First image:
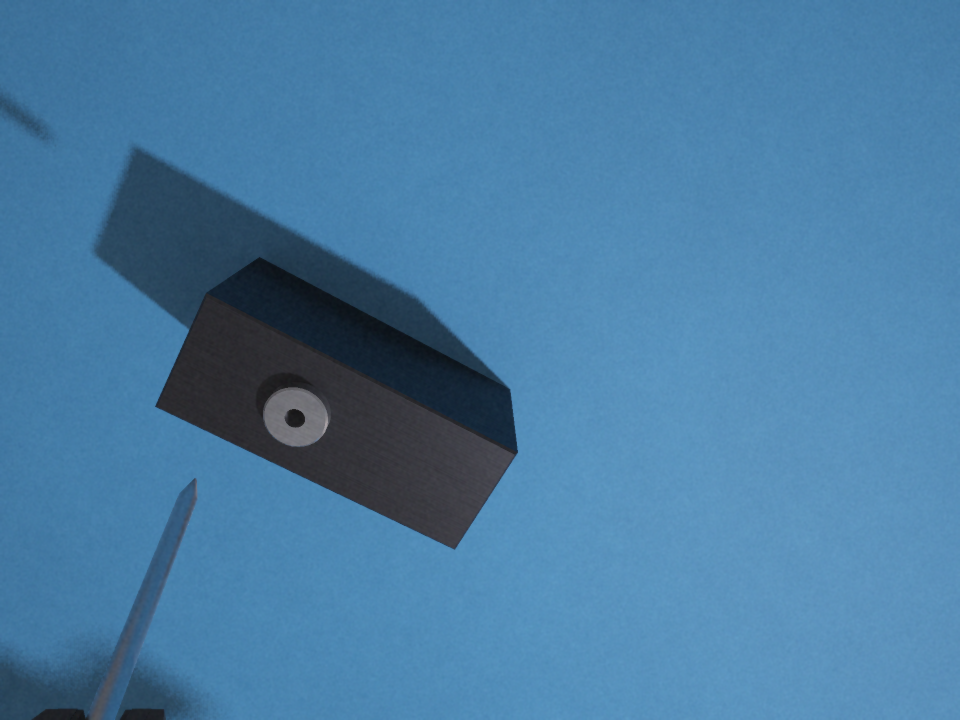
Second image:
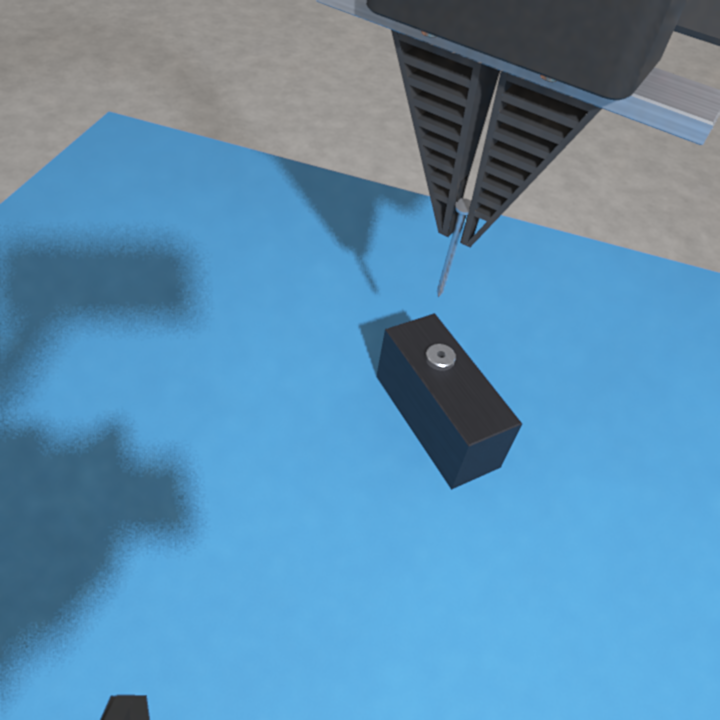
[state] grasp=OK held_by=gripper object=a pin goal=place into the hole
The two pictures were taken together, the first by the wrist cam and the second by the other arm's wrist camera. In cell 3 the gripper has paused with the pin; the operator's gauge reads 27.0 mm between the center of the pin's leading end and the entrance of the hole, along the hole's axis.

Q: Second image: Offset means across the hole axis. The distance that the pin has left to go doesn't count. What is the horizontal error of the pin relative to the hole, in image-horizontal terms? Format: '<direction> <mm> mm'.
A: left 7.4 mm

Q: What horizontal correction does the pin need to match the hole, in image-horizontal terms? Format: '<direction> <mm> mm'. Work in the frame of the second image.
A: right 7.4 mm

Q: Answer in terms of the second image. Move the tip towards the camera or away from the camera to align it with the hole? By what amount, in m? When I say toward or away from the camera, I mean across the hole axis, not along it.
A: 0.0045 m towards

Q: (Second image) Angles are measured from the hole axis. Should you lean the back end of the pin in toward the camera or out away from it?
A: away

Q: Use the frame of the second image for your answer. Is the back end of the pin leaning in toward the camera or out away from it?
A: toward
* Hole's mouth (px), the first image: (294, 418)
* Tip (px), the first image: (195, 479)
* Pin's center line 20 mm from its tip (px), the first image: (154, 582)
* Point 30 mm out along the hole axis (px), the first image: (245, 501)
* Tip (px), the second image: (438, 296)
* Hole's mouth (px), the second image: (441, 354)
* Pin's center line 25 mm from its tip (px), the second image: (449, 258)
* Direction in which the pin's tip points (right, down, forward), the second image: [-0.06, 0.47, 0.88]
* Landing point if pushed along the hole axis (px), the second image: (426, 342)
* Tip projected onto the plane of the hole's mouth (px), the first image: (249, 408)

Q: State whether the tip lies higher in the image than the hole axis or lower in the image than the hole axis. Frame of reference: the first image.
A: Higher

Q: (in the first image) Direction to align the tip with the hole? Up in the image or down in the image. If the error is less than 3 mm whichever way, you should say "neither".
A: neither
